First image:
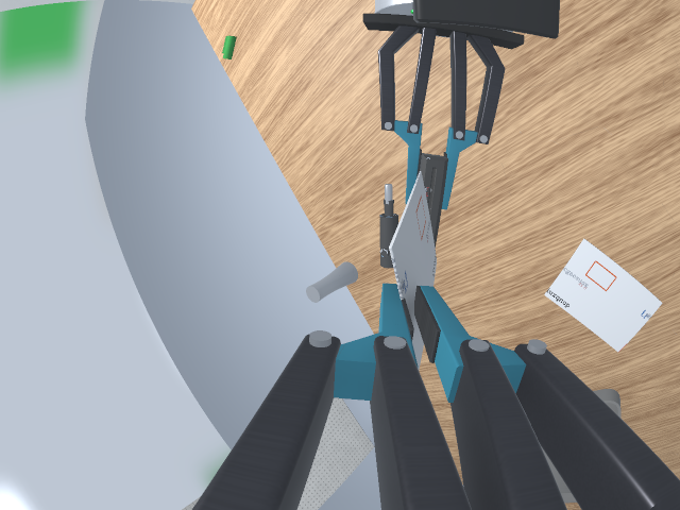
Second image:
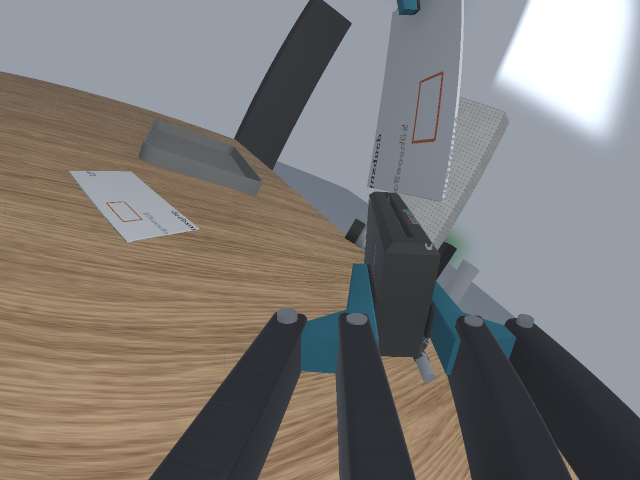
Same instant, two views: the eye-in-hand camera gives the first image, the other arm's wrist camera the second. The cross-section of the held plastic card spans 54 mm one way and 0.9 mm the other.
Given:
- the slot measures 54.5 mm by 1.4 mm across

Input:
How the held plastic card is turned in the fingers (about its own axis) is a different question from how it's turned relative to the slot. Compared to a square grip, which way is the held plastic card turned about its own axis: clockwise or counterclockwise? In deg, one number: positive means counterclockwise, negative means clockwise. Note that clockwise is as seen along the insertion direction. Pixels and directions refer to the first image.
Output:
18
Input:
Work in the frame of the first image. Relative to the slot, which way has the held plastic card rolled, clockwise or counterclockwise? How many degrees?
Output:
counterclockwise, 18°
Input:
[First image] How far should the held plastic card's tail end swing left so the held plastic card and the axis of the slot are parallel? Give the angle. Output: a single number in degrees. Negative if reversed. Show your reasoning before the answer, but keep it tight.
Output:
Tip at (429, 218)
50 mm back along its center line: (419, 264)
If it were straight, that would be at (438, 248)
The difference has a component of 16.3 px left
At about 2.42 px/mm, that's 16.3 / 2.42 = 6.7 mm
Its tail end leans asin(6.7 / 50) = 8° that way, so its tip points right
So: -8
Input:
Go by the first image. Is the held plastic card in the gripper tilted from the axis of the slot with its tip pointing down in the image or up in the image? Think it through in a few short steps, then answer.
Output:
Tip at (429, 218)
50 mm back along its center line: (419, 264)
If it were straight, that would be at (438, 248)
The difference has a component of 18.9 px down in the image
At about 2.31 px/mm, that's 18.9 / 2.31 = 8.2 mm
Its tail end leans asin(8.2 / 50) = 9° that way, so its tip points up in the image
So: up
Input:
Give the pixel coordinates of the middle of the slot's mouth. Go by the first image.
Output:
(428, 215)
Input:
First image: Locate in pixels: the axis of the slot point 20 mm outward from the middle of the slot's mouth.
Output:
(431, 224)
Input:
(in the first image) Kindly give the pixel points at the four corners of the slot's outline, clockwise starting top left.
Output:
(433, 169), (435, 170), (422, 258), (420, 258)
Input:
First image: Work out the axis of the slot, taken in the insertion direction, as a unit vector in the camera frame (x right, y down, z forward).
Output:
[0.20, -0.35, 0.92]
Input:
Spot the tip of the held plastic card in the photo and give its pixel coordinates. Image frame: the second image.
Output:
(396, 192)
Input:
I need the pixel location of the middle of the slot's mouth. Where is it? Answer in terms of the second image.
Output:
(395, 209)
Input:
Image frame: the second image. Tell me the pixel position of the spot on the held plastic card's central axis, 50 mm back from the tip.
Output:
(416, 59)
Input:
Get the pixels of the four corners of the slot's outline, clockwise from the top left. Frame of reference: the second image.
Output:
(385, 193), (388, 193), (411, 235), (406, 235)
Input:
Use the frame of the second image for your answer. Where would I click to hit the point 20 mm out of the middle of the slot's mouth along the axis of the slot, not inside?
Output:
(400, 152)
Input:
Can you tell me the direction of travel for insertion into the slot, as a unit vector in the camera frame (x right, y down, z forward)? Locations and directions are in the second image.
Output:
[-0.02, 0.93, 0.36]
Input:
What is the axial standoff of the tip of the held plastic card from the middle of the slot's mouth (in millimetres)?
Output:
6.0 mm
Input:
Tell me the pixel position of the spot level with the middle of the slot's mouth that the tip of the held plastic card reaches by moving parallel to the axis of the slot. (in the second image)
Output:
(395, 209)
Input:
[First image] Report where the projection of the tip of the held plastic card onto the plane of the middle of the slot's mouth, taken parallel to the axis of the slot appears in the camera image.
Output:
(428, 215)
